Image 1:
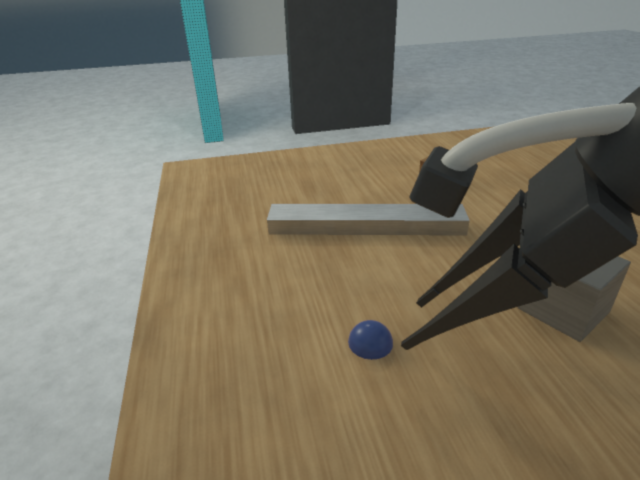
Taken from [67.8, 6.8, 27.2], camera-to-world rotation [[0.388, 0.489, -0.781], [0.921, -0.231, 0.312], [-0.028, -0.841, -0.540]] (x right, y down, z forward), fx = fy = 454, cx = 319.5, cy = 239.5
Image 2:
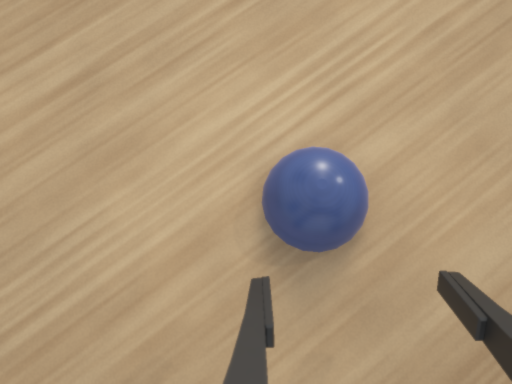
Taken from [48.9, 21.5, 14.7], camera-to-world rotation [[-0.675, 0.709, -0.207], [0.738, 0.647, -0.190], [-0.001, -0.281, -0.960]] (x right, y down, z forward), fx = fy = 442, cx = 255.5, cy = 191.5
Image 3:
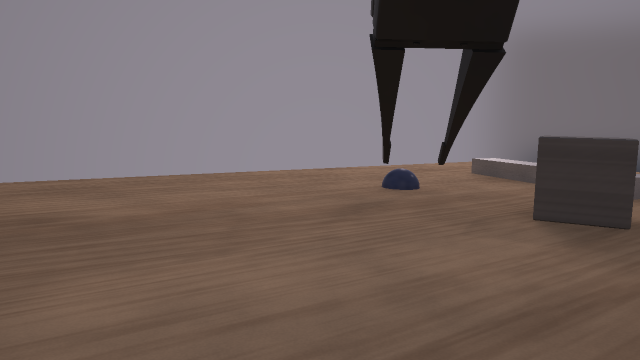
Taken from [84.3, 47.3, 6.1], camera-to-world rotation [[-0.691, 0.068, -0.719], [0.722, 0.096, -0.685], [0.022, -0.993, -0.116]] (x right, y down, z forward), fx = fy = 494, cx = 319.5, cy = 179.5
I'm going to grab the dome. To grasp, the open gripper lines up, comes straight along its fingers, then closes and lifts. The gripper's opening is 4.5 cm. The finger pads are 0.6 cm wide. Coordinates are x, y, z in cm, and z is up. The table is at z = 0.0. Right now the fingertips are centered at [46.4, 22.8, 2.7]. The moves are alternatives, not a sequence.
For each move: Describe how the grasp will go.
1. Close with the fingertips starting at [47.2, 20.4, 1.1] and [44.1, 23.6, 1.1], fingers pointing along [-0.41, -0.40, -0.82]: The fingers miss it, and close on air.
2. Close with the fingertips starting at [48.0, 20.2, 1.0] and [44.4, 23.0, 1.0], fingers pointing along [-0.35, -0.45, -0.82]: The fingers miss it, and close on air.
